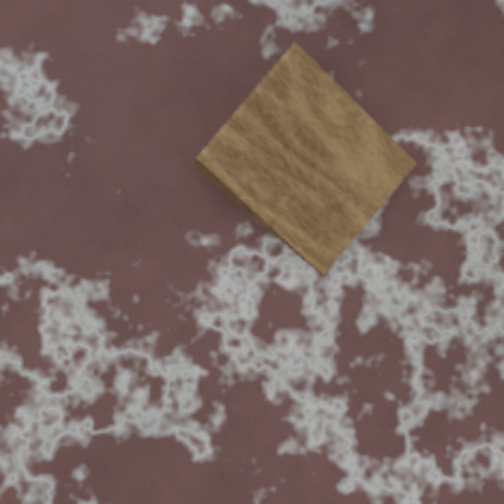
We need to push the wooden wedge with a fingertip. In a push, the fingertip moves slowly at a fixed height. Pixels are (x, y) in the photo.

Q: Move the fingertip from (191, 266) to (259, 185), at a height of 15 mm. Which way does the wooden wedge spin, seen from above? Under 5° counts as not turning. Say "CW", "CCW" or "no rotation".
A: no rotation
